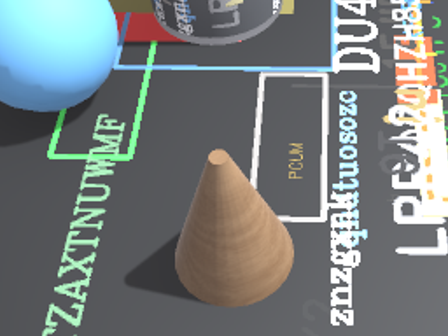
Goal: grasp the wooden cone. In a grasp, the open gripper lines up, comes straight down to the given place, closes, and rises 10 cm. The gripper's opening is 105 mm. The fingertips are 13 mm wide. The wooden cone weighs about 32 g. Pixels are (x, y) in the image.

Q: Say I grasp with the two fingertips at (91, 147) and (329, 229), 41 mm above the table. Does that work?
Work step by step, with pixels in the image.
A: Way in: clear.
The fingers overlap it by 26 mm from their tips.
Width at the pads: 23 mm
Once gripped, the pads press on it about 20° from head-on.
Weight: about 32 g
Center of mass: (230, 229), 2 mm horizontally from the middle of where it's gripped
The pads can hold that.
Answer: Yes
